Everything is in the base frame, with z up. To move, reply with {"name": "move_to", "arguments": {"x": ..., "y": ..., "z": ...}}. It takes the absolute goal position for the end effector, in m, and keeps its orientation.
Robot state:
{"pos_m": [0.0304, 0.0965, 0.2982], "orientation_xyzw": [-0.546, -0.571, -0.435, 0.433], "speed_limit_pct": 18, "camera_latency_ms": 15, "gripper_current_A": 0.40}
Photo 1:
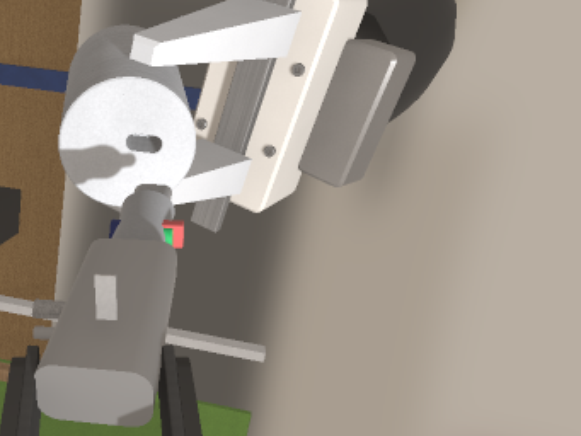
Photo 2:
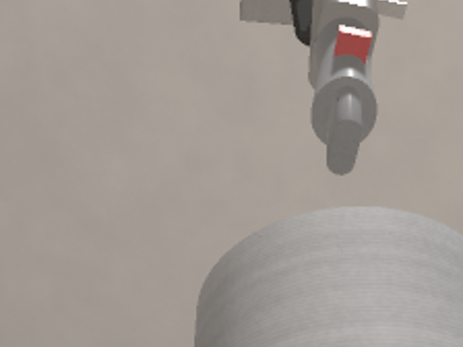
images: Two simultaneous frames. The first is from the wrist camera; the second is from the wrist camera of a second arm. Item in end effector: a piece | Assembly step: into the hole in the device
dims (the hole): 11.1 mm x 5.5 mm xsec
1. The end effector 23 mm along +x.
{"name": "move_to", "arguments": {"x": 0.0534, "y": 0.0965, "z": 0.2982}}
